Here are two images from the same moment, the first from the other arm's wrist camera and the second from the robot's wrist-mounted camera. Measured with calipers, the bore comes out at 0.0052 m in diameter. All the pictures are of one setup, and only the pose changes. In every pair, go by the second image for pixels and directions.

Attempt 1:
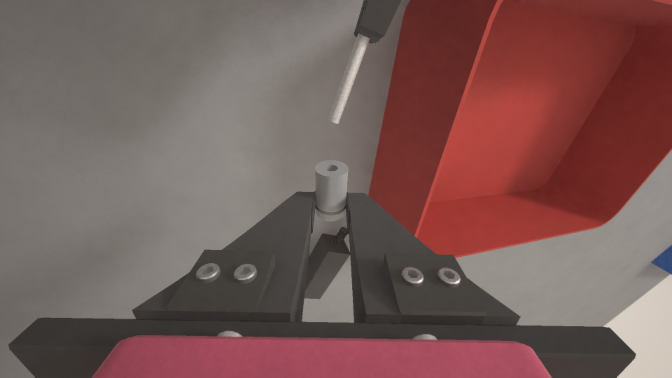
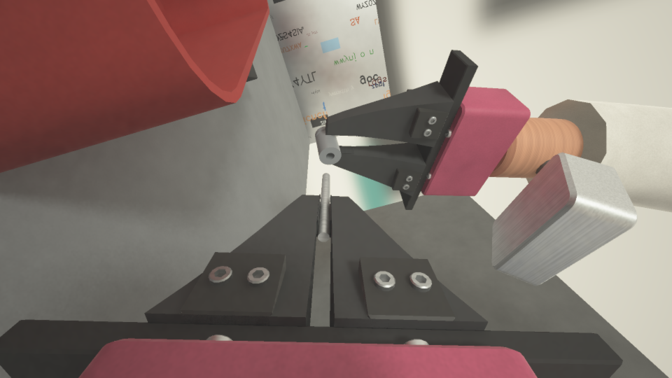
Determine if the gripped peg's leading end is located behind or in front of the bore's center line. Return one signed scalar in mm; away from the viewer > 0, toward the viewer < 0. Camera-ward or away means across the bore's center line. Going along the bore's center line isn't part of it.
-1.4

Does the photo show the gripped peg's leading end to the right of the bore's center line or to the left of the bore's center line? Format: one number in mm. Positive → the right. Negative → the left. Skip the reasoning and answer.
-4.8

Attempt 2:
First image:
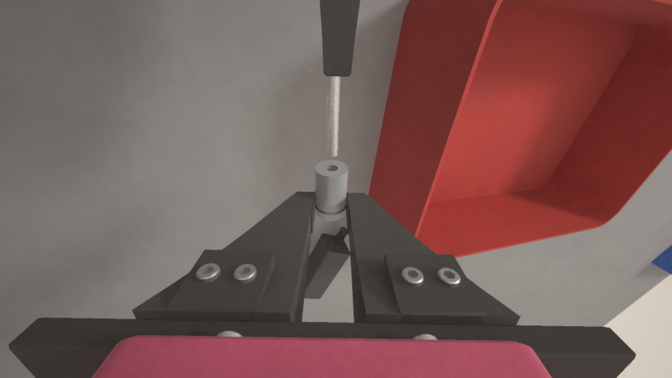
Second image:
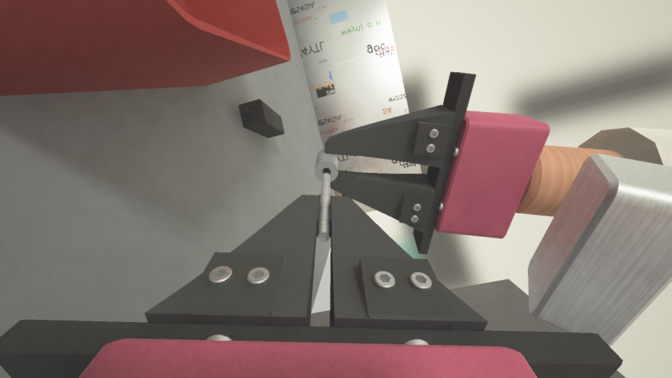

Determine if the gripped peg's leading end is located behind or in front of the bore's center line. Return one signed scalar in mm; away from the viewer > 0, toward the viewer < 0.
0.0

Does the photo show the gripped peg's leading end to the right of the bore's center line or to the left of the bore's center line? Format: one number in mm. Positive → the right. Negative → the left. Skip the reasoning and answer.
0.0
